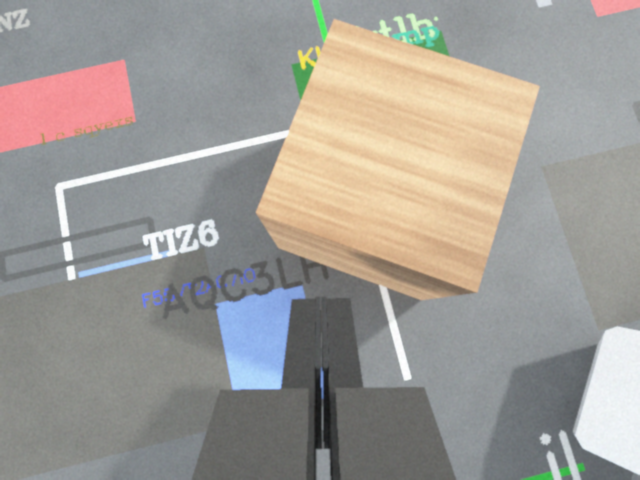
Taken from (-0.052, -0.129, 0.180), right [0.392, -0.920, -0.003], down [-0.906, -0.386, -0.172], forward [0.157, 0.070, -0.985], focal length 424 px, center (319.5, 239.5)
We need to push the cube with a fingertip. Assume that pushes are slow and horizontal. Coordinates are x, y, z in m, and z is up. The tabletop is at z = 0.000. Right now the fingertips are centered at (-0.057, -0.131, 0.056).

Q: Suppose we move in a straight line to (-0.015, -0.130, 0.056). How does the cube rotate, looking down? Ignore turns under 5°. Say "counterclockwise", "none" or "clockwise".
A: none

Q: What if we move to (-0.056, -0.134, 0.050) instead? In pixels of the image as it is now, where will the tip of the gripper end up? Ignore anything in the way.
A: (330, 333)

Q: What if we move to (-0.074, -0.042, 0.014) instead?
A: (96, 277)
